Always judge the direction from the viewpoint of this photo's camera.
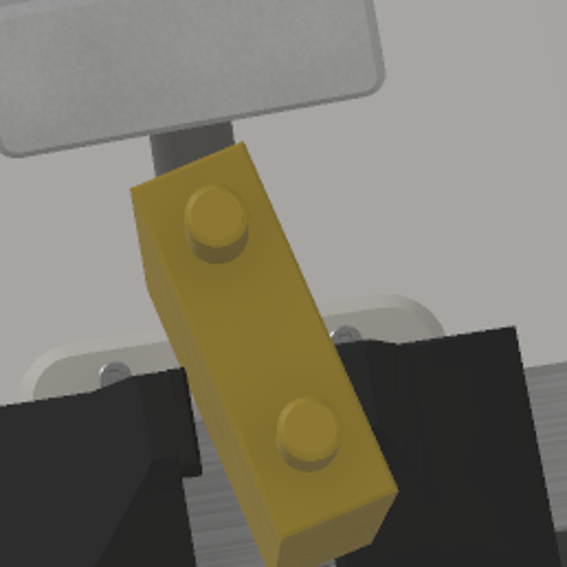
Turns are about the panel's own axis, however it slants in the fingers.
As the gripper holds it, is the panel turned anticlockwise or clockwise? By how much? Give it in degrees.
anticlockwise, 14 degrees
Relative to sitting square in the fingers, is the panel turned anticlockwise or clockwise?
anticlockwise
